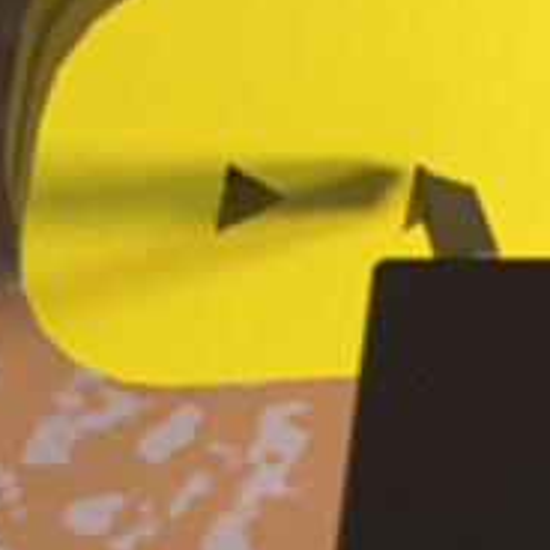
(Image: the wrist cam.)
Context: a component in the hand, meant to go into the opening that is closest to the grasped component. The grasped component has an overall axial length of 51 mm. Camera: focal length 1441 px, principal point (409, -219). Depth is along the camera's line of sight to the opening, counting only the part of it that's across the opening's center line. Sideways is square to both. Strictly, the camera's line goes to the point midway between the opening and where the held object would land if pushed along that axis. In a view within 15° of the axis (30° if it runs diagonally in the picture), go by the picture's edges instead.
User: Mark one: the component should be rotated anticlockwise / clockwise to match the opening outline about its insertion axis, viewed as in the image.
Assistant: clockwise
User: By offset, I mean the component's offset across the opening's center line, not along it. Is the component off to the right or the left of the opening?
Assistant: It's off to the right.
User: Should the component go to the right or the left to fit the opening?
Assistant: It should go to the left.
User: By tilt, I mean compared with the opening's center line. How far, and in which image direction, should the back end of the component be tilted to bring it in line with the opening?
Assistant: 9° to the right
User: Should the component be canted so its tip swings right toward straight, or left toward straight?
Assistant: Left
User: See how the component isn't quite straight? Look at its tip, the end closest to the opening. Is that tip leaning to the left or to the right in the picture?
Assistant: Right
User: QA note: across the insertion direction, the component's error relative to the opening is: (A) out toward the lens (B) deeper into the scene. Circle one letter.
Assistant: A
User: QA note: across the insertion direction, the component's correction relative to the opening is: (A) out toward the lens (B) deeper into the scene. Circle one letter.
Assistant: B
